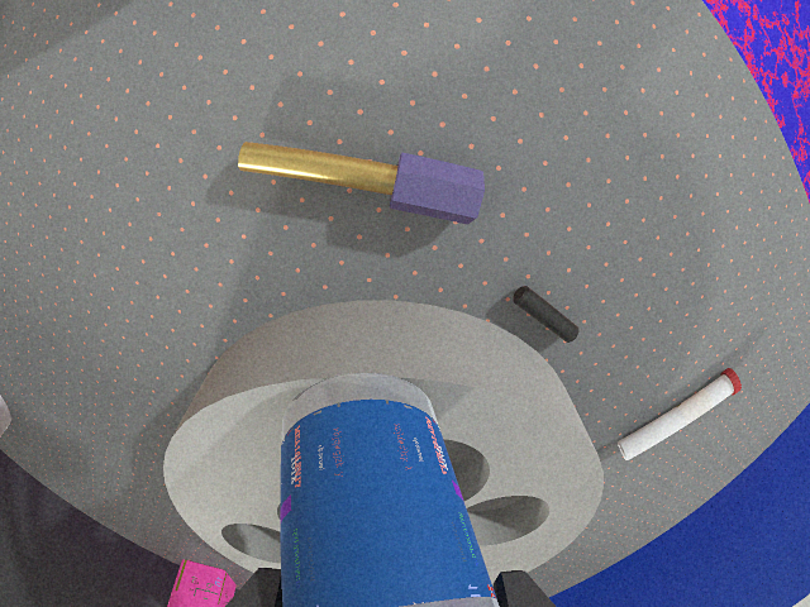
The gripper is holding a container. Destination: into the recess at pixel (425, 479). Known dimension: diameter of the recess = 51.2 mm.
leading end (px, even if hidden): x=358, y=423
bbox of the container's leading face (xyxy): [288, 373, 426, 461]
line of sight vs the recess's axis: 55°
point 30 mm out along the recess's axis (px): x=430, y=545
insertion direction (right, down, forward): [-0.03, -0.45, 0.89]
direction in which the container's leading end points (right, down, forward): [-0.20, -0.52, 0.83]
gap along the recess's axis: 5.3 mm
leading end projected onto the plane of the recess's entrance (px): x=359, y=411
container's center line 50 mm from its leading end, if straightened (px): x=344, y=570
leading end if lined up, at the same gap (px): x=426, y=490

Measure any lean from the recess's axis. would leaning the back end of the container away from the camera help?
no

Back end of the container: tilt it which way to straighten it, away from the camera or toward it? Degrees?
Toward the camera, 5°

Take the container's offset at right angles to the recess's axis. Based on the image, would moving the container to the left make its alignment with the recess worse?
Yes

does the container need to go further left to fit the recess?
no

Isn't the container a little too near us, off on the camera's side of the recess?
Yes

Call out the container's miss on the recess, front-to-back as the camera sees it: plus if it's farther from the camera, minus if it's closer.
-38.9 mm

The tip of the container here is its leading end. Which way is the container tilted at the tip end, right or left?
Left

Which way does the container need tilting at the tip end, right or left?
Right
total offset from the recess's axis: 45.5 mm
